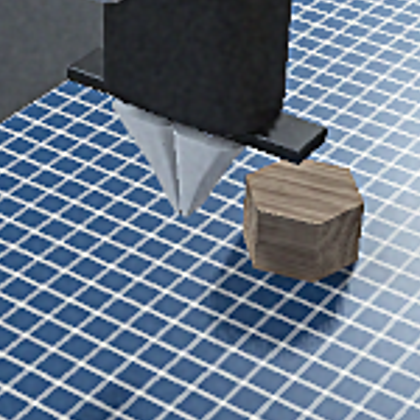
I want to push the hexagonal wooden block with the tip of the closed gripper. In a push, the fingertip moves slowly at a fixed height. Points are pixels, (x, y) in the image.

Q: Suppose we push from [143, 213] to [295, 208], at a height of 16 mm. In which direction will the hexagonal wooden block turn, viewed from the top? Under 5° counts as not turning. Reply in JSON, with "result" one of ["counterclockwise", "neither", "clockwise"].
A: {"result": "clockwise"}
